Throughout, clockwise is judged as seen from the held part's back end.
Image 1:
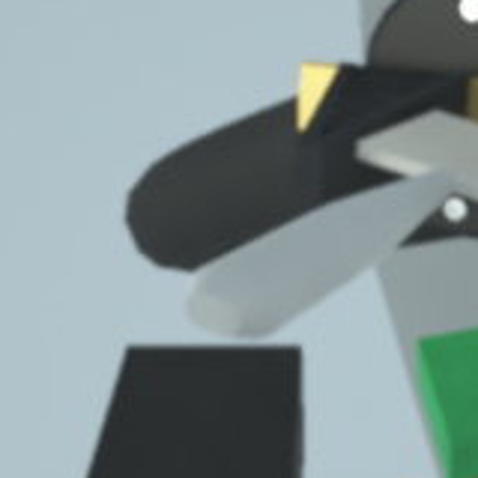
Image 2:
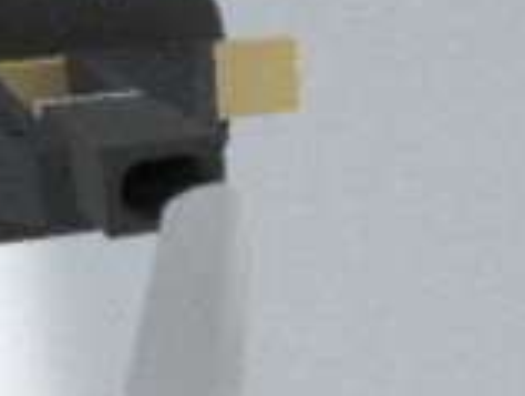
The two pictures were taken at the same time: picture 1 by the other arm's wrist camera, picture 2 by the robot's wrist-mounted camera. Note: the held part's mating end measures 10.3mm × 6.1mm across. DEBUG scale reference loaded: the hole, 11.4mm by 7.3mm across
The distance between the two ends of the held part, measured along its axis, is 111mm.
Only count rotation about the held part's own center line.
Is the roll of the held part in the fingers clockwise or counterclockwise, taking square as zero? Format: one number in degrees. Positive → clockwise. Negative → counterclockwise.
-11
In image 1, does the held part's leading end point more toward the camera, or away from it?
toward
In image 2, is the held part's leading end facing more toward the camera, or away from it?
away
